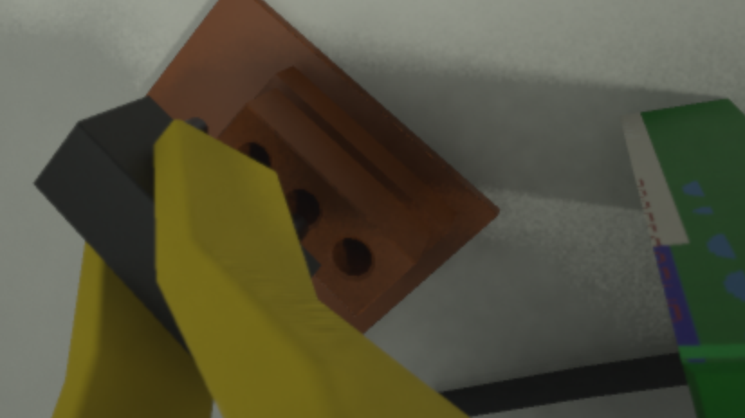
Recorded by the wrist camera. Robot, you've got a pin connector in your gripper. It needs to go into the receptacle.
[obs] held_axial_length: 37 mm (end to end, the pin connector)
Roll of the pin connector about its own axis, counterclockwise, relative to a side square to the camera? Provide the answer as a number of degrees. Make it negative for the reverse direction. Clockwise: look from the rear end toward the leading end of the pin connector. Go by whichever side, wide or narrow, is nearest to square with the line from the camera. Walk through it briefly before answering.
Across its leading end, its midline runs from [188, 121] to [305, 235]
Square to the camera, that would run from [197, 112] to [294, 244]
So it's rolled about 11° counterclockwise
Final answer: 11
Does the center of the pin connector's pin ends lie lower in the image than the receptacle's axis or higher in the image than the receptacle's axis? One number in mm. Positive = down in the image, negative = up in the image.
-6.3
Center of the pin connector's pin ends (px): [244, 177]
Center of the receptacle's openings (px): [299, 209]
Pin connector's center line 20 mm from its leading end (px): [197, 211]
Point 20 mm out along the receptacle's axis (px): [260, 247]
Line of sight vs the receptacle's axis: 25°
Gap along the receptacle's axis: 6.0 mm
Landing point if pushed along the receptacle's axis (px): [256, 168]
